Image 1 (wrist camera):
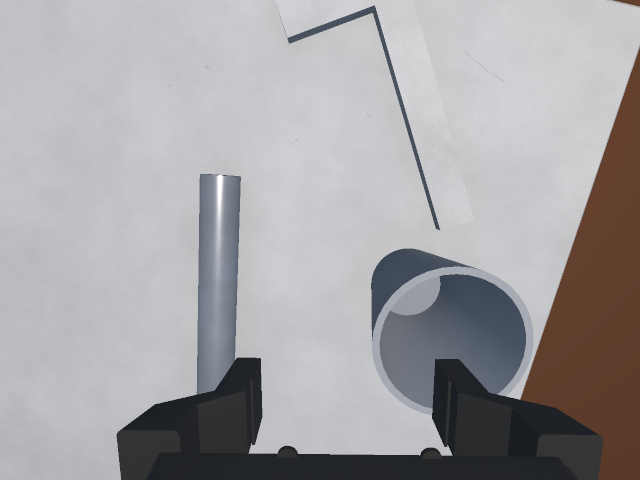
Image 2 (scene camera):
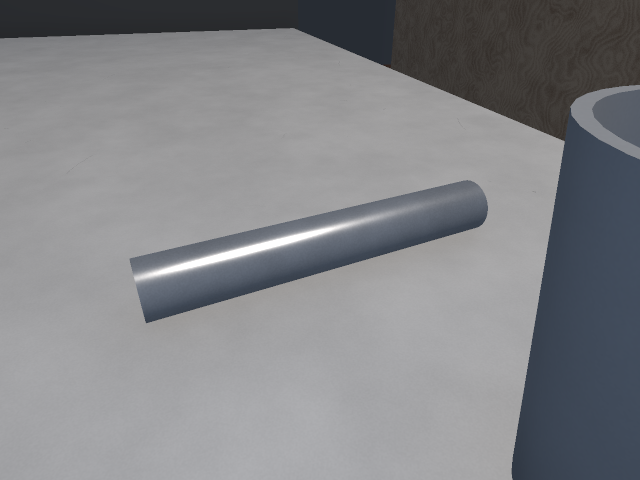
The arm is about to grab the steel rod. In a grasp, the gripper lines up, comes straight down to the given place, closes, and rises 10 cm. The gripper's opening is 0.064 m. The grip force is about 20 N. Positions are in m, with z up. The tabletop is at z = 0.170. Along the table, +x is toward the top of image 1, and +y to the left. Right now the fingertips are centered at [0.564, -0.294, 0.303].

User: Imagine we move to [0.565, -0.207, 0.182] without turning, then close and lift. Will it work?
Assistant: Yes.
